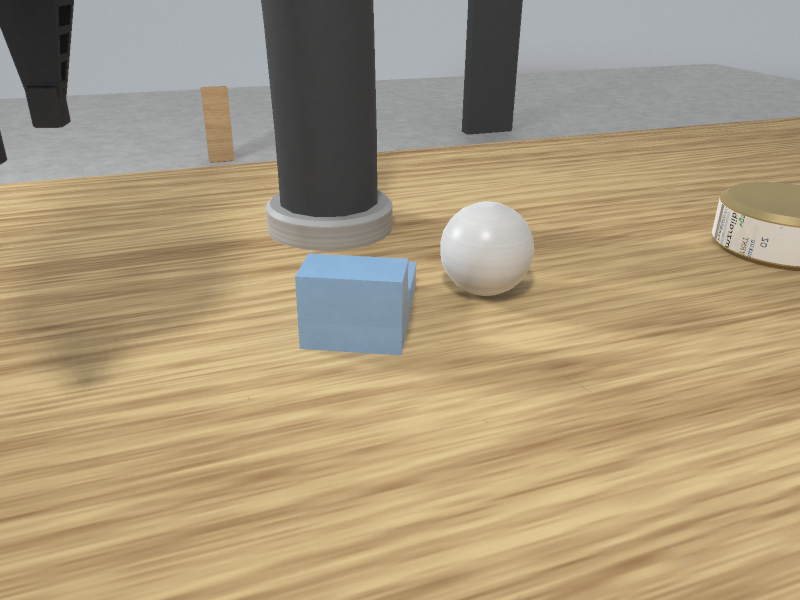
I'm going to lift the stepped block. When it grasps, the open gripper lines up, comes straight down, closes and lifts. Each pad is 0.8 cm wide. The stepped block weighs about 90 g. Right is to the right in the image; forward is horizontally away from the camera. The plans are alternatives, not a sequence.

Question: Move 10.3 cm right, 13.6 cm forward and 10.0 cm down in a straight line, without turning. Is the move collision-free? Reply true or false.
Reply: false

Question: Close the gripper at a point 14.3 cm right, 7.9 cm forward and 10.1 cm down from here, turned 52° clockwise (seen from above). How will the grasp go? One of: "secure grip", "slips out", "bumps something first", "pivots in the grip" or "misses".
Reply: bumps something first

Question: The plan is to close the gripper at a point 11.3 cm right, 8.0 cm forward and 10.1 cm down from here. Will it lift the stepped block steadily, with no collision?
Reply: Yes

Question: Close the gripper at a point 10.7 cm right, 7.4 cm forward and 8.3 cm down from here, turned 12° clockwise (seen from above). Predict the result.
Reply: It's held firmly, and lifts cleanly.

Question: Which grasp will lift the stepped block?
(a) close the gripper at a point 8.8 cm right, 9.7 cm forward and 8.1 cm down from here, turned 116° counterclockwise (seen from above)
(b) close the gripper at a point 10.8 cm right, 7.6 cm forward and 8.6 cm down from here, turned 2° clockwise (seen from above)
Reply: (b)

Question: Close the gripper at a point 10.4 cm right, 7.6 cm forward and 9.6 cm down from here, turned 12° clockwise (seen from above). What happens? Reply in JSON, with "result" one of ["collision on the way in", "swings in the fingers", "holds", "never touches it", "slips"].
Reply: {"result": "holds"}
